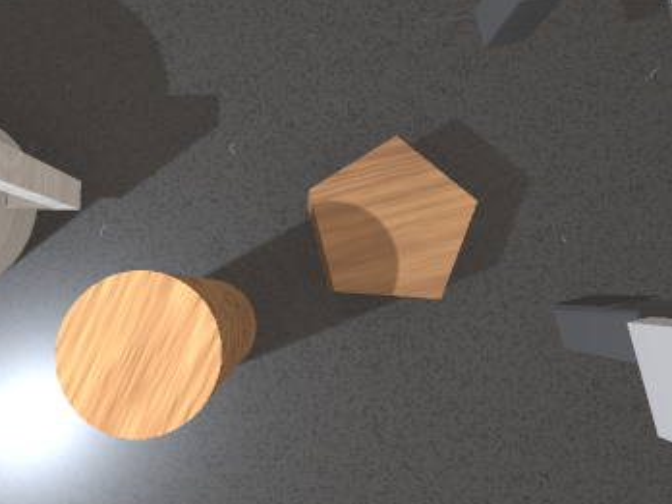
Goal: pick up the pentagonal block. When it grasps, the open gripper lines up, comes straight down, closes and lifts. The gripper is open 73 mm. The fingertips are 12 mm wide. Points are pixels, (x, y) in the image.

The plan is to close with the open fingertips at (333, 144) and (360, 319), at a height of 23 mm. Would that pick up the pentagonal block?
Yes
